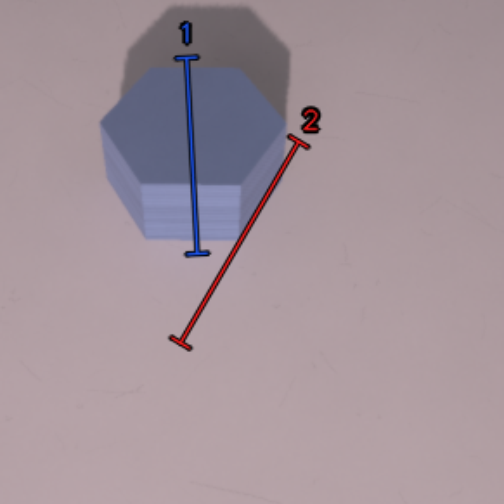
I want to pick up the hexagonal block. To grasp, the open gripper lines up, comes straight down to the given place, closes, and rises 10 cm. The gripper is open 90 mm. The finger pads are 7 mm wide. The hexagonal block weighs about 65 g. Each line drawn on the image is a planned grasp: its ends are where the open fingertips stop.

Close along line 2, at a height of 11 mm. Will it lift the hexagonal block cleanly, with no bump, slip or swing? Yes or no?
No
